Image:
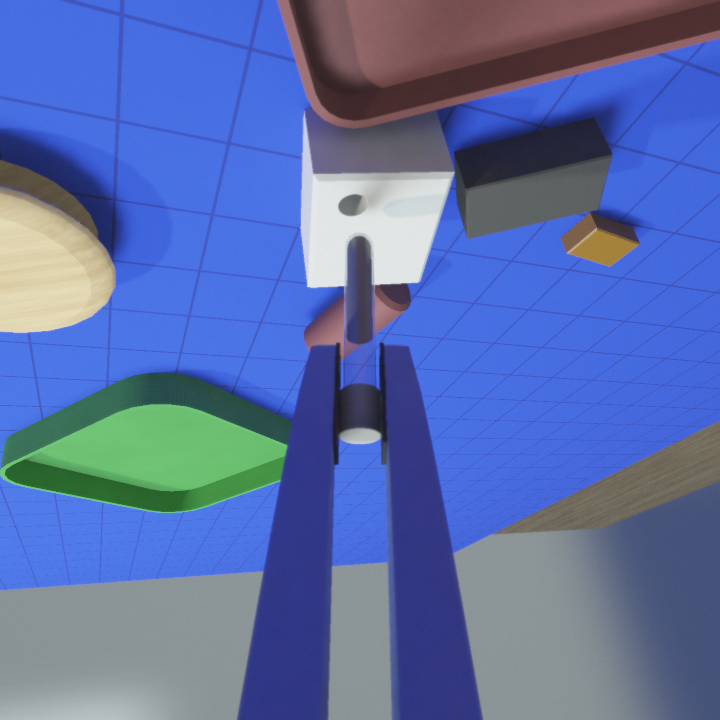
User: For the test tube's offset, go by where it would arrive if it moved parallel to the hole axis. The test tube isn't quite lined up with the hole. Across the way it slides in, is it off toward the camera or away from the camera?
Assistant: away

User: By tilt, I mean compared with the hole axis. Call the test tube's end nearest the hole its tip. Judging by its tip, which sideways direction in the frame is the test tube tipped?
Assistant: Right

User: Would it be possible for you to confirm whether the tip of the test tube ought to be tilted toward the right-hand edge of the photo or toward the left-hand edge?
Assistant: It ought to be tilted toward the left-hand edge.

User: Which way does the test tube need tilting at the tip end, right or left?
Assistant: Left
